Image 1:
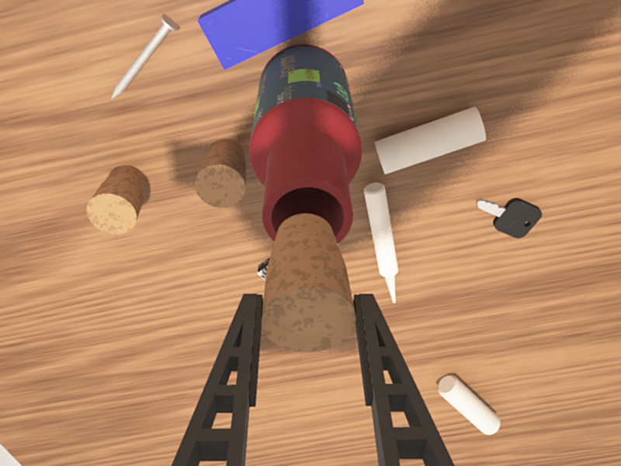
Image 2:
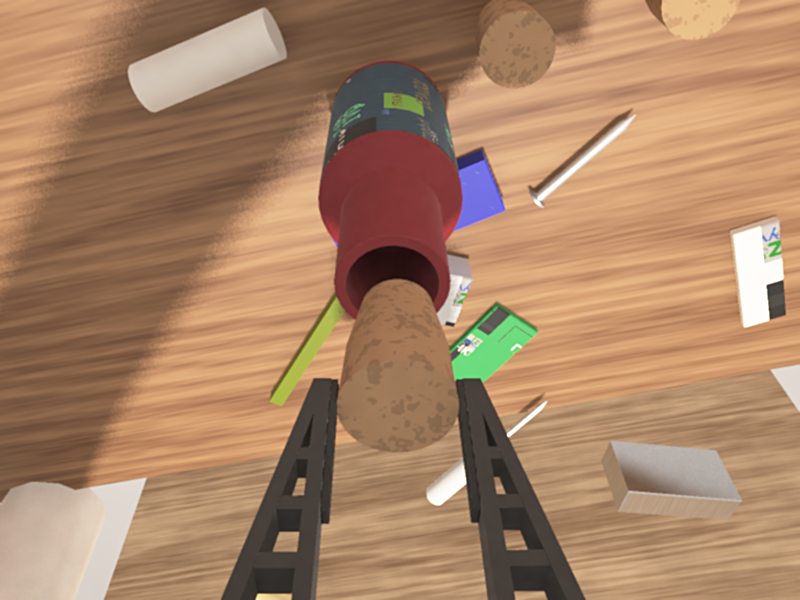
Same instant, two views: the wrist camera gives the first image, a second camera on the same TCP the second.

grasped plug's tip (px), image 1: (305, 236)
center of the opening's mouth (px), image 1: (307, 218)
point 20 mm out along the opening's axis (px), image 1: (308, 254)
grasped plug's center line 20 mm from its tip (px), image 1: (306, 278)
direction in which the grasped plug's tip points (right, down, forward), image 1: [-0.04, -0.62, 0.78]
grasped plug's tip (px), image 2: (397, 310)
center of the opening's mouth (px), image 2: (392, 285)
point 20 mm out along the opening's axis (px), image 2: (393, 332)
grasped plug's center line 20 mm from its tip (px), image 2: (397, 358)
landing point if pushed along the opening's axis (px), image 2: (396, 286)
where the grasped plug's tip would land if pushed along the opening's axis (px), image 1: (304, 217)
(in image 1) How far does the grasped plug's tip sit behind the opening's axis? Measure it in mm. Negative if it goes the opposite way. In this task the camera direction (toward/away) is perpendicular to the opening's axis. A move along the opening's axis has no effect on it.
0
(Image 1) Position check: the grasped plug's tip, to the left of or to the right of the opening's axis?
left
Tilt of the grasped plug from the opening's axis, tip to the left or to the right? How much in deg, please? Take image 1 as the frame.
1° left
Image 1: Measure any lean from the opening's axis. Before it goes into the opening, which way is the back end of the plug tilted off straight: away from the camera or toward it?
The back end is tilted 3° away from the camera.
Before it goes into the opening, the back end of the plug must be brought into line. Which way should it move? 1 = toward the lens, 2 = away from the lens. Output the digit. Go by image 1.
1
